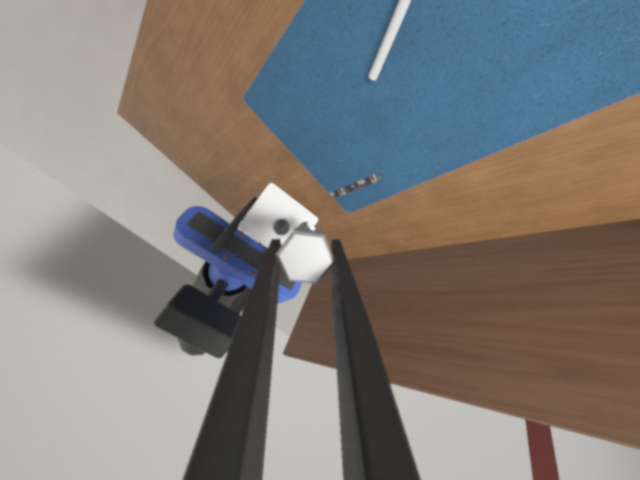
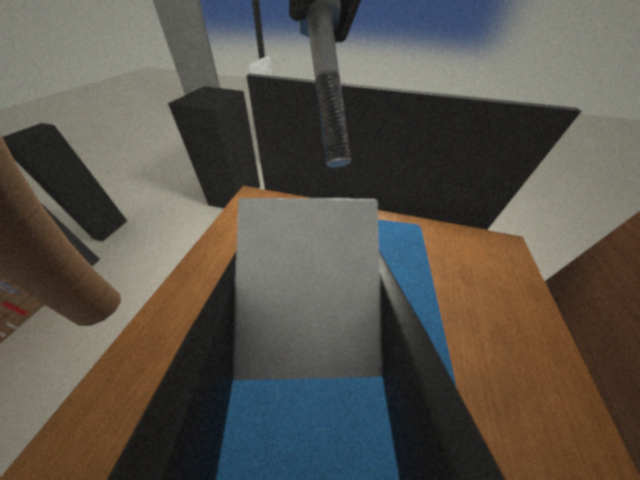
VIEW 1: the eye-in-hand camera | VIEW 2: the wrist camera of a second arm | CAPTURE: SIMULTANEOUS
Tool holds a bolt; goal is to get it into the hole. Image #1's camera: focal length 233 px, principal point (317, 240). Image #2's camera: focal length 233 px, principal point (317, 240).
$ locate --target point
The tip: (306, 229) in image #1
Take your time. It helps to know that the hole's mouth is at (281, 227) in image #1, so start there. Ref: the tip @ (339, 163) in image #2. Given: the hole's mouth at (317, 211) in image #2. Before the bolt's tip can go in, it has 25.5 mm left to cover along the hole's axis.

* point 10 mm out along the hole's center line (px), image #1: (282, 229)
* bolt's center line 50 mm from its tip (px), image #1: (305, 243)
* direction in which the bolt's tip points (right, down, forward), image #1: [-0.05, -0.18, 0.98]
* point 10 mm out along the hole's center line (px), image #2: (317, 188)
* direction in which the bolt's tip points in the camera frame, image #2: [0.14, 0.99, 0.00]
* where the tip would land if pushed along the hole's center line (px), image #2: (339, 216)
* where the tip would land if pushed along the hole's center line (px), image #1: (300, 224)
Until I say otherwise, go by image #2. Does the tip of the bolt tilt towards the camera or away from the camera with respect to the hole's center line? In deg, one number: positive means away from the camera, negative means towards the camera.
7
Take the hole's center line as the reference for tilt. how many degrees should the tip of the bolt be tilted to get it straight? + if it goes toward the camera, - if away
+7°
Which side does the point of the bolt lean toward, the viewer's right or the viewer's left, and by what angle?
The viewer's right, 7°
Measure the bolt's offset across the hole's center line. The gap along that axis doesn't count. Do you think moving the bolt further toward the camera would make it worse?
No
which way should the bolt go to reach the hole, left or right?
left
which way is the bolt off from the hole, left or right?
right
